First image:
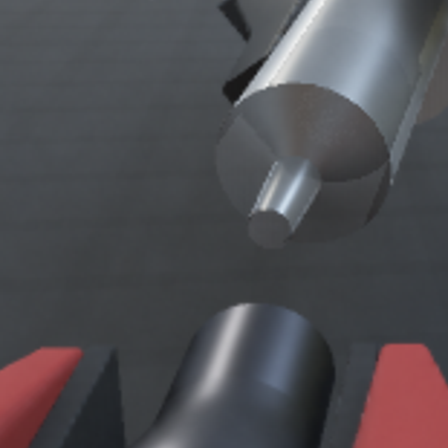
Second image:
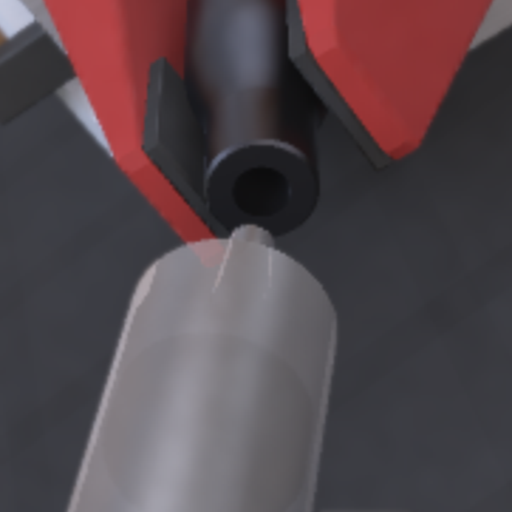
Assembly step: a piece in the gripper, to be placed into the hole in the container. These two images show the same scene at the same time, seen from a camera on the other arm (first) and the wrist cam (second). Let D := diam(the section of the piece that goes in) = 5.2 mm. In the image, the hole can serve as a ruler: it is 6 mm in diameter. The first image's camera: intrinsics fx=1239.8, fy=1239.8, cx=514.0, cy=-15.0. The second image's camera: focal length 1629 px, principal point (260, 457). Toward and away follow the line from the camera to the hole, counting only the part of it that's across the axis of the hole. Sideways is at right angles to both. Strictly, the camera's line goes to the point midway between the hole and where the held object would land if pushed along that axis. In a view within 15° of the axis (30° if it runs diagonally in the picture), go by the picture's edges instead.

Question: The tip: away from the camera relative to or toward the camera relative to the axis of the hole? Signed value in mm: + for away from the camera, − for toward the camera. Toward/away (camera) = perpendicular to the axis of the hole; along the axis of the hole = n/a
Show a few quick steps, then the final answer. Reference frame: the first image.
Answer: The first image: tip at (269, 228), hole at (260, 368)
The second image: tip at (252, 243), hole at (261, 192)
Let g be the gap along the axis, d the offset away from the first image's camera, and s the offset to the right in the first image
s ≈ -3.4 mm
In the first image it looks 11.8 mm out along the axis: 0.55 g - 0.84 d - 0.02 s = 11.8
In the second image it looks 4.7 mm out along the axis: 0.54 g + 0.48 d + 0.69 s = 4.7
Solving: g = 16.1 mm, d = -3.4 mm
=> -3.4

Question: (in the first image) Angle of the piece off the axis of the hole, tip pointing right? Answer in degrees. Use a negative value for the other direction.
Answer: -4

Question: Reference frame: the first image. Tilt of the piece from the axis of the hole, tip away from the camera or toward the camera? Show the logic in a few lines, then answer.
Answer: Tip at (269, 228)
50 mm back along its center line: (373, 31)
If it were straight, that would be at (336, 60)
The difference has a component of 40.1 px toward the camera
At about 7.32 px/mm, that's 40.1 / 7.32 = 5.5 mm
Its tail end leans asin(5.5 / 50) = 6° that way, so its tip points away from the camera
=> Away

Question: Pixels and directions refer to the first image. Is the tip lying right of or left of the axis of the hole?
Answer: Left

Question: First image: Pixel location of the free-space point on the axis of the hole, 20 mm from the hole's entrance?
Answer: (299, 253)

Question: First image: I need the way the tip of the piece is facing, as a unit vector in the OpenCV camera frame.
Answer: [-0.08, 0.33, -0.94]

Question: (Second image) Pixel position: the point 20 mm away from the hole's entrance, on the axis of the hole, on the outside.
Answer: (262, 311)

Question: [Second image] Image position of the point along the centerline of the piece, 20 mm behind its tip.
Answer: (221, 378)

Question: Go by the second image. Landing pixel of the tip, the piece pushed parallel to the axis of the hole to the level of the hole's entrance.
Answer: (251, 151)

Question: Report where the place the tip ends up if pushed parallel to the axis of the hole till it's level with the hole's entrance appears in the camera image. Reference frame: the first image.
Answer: (233, 318)

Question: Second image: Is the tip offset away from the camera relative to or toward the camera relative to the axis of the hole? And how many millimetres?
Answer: Toward, 4.8 mm
